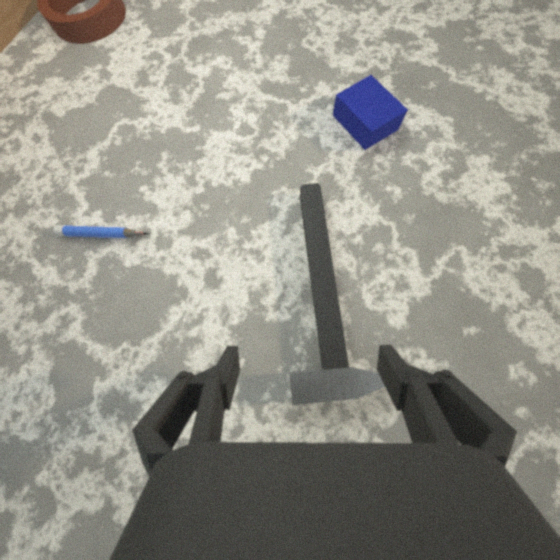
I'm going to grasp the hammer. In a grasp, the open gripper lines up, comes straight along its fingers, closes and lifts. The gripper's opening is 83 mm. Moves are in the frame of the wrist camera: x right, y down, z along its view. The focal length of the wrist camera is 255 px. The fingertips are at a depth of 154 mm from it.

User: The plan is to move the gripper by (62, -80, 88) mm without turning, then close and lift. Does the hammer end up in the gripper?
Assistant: No

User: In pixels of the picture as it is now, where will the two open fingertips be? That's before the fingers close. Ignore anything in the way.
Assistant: (319, 246) and (407, 244)

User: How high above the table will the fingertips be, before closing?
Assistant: 12 mm
